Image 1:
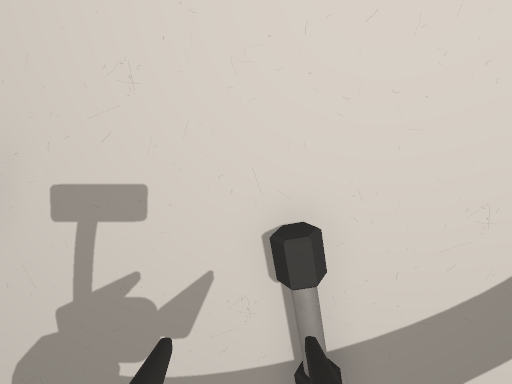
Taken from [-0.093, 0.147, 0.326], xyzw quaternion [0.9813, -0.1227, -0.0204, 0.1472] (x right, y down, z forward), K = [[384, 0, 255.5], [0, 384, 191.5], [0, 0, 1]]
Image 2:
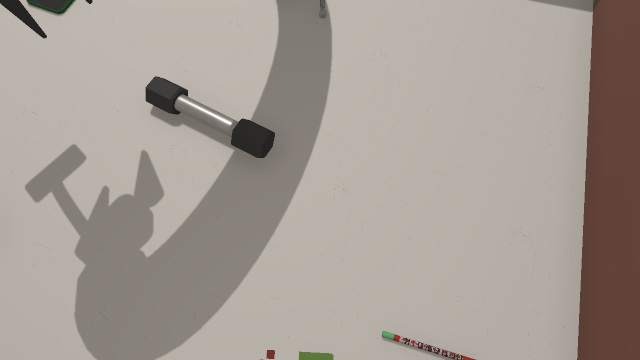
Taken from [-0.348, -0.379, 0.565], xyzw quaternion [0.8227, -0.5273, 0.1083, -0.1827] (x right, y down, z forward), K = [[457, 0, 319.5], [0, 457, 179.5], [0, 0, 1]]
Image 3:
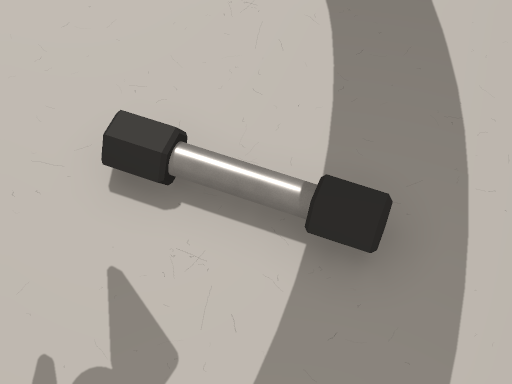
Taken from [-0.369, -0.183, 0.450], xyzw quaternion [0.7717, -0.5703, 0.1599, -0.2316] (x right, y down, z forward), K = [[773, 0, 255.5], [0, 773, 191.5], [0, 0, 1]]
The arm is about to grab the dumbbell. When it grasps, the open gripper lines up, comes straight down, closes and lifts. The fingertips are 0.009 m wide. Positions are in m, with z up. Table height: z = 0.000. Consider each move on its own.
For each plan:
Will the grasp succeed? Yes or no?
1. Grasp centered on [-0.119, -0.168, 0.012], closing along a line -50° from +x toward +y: No
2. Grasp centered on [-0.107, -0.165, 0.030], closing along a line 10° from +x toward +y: No
